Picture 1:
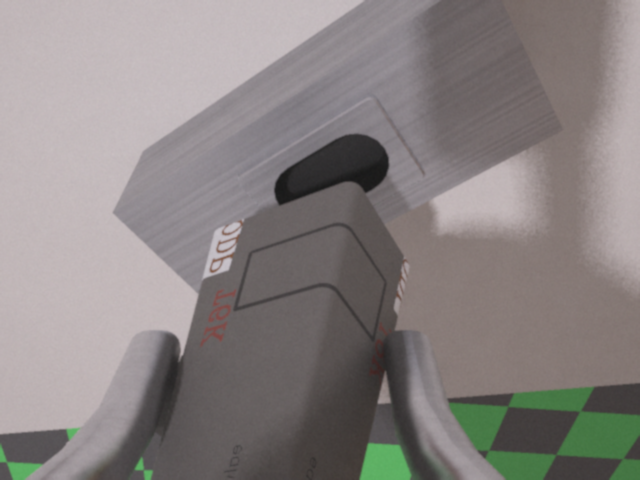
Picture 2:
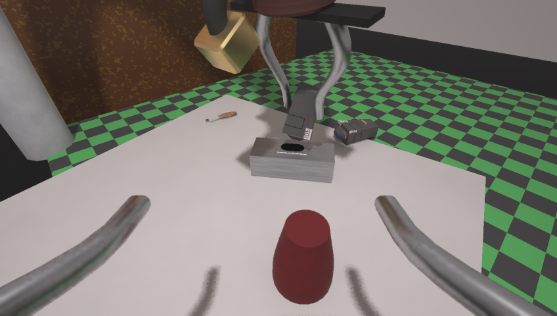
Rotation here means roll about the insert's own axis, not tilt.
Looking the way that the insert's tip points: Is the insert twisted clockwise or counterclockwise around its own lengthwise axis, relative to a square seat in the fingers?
Counterclockwise
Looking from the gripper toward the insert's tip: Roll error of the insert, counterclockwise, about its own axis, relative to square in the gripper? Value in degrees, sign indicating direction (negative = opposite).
30
